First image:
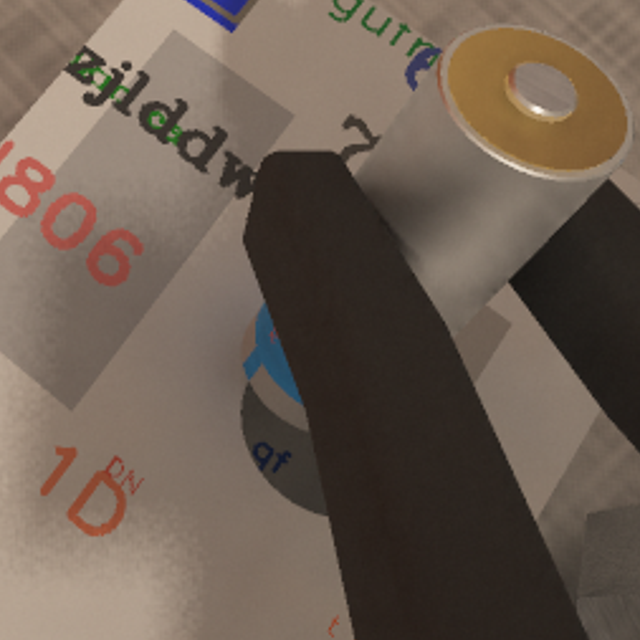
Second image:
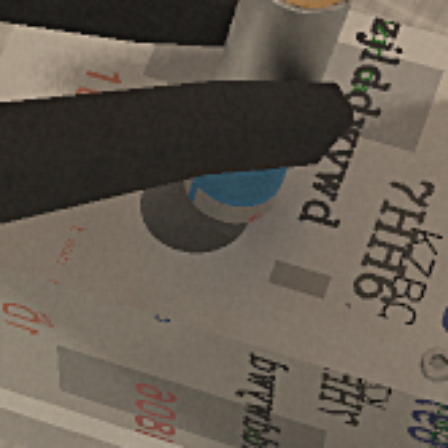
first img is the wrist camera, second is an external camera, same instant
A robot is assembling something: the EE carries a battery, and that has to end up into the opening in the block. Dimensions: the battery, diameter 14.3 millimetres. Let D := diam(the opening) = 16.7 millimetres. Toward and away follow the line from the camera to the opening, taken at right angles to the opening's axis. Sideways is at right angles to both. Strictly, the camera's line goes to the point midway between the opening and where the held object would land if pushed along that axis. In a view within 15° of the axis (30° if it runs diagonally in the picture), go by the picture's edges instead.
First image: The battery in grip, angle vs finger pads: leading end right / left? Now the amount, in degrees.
left, 1°

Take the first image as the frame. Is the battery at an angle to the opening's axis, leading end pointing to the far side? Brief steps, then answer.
If it were straight, the battery would be seen about 26° from end-on
It's seen about 32° from end-on
Its tail end leans 32 - 26 = 6° to the far side, so its leading end points to the near side
Answer: no

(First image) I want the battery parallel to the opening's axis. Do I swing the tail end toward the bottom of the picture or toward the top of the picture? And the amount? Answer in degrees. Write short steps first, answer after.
Leading end at (311, 368)
50 mm back along its center line: (536, 96)
If it were straight, that would be at (567, 201)
The difference has a component of 108.9 px toward the top of the picture
At about 14.8 px/mm, that's 108.9 / 14.8 = 7.4 mm
Its tail end leans asin(7.4 / 50) = 9° that way, so its leading end points toward the bottom of the picture
Answer: down, 9°
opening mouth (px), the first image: (324, 430)
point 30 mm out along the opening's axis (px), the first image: (461, 355)
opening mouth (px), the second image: (195, 205)
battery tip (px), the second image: (230, 185)
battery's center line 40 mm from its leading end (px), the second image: (289, 17)
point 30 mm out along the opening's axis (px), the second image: (200, 93)
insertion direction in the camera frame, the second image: [0.07, 0.49, 0.87]
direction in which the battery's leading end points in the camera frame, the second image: [-0.10, 0.53, 0.84]
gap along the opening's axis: 1.3 mm
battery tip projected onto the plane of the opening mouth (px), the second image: (230, 190)
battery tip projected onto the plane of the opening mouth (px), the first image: (307, 371)
